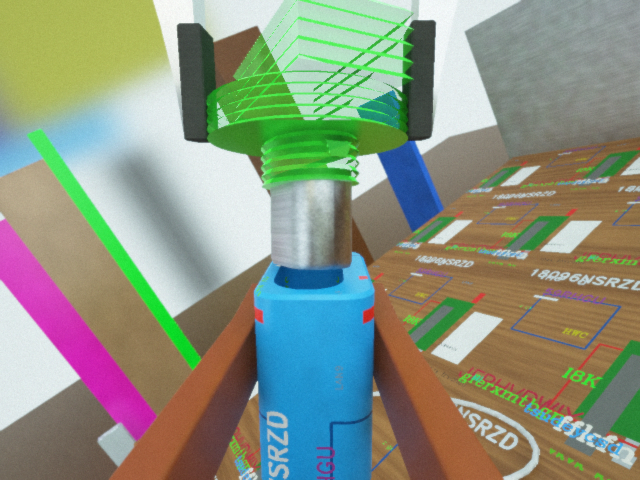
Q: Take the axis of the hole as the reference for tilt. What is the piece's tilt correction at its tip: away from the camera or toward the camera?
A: The tip needs 8° away from the camera.
